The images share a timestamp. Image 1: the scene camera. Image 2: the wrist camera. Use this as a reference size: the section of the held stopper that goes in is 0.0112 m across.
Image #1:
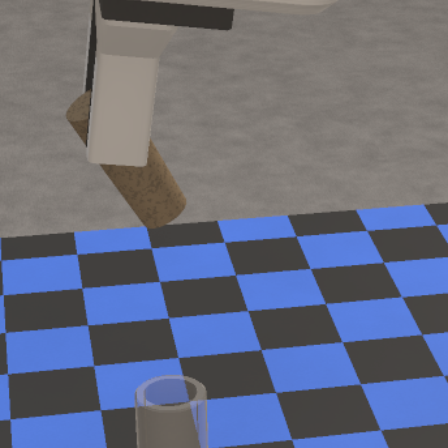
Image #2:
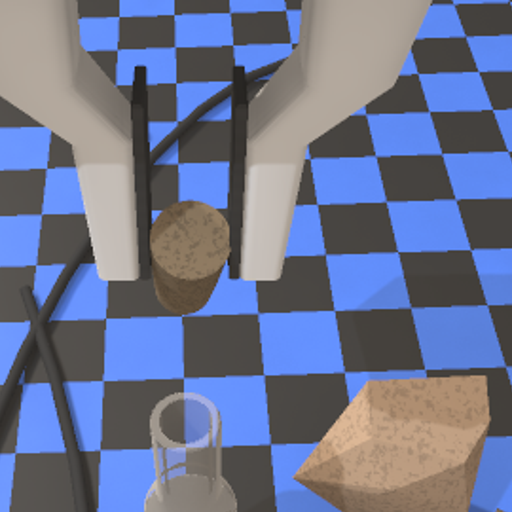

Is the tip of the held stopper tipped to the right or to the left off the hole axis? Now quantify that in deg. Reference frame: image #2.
Left, 3°
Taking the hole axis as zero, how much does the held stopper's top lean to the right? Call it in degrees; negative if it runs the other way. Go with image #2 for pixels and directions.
3
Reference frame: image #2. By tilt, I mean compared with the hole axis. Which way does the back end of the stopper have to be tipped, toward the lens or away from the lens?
Away from the lens
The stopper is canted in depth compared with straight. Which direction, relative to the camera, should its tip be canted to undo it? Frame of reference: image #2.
Toward the camera
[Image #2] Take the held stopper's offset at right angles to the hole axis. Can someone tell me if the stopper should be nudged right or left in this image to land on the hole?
It should be nudged left.
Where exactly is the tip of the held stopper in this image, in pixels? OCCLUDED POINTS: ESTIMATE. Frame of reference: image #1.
[164, 211]
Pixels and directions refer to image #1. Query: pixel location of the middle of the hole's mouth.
[170, 392]
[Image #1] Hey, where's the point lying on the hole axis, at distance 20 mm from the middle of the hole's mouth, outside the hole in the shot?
[167, 311]
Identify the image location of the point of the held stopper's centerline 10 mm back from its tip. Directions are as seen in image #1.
[140, 174]
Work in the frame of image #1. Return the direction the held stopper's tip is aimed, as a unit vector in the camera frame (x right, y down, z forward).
[0.43, 0.72, 0.54]
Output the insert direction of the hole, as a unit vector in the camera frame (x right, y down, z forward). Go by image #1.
[-0.01, 0.89, 0.46]
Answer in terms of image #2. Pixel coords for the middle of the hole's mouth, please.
[185, 420]
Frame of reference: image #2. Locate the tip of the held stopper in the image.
[183, 286]
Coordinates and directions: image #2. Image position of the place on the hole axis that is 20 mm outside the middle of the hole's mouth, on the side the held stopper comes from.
[182, 366]
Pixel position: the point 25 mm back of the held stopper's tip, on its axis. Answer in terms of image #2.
[189, 246]
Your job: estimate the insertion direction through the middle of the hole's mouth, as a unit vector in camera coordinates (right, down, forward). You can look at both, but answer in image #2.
[0.03, 0.60, 0.80]
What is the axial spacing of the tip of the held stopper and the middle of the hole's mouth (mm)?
43.5 mm
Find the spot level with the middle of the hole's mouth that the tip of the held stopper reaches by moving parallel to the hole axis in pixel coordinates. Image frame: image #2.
[190, 419]
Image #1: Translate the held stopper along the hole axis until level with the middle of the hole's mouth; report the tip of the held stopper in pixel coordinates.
[172, 394]
